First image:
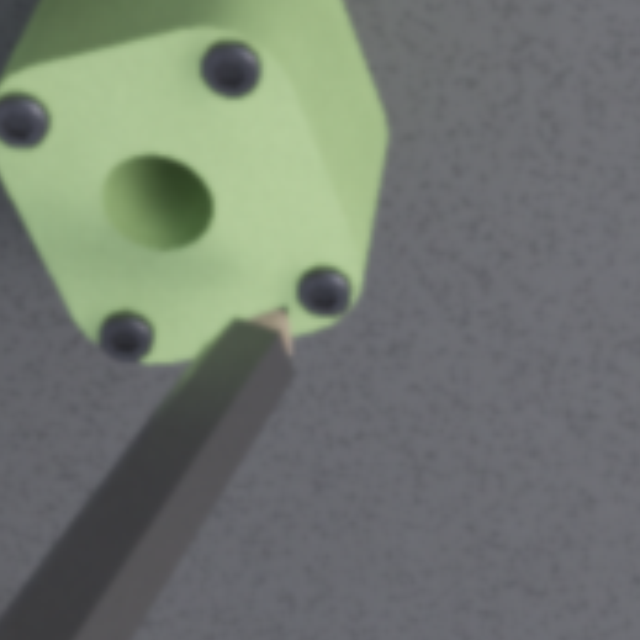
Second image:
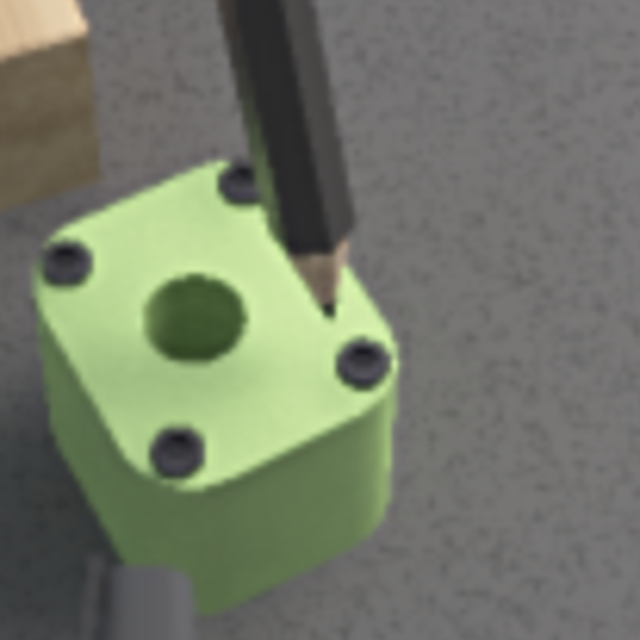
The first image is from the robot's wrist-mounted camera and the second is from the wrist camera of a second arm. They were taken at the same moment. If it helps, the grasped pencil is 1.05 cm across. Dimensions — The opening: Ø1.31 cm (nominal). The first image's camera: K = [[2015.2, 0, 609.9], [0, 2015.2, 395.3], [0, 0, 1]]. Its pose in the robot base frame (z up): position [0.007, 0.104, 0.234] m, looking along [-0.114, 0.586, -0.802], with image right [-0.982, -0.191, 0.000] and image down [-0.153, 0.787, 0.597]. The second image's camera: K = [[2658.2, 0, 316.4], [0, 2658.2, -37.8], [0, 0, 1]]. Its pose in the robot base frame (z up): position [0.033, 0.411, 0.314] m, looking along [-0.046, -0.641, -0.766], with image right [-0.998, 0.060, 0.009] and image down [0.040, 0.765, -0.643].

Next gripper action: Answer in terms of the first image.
Tilt the grasped pencil's back end 10 degrees right and 10 degrees farther from the camera, pivoting on its leading end. Move the grasped pencil 0.017 m left and 0.004 m closer to the camera. Then slide it straight in.
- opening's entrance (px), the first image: (157, 203)
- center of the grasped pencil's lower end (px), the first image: (284, 309)
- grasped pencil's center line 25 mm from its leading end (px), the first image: (224, 396)
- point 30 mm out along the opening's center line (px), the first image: (106, 353)
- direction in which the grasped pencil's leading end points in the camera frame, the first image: [0.10, -0.40, 0.91]
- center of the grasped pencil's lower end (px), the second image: (330, 317)
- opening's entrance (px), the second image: (194, 318)
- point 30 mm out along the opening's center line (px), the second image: (187, 177)
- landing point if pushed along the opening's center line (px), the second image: (329, 355)
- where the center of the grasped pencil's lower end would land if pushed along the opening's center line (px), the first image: (293, 269)
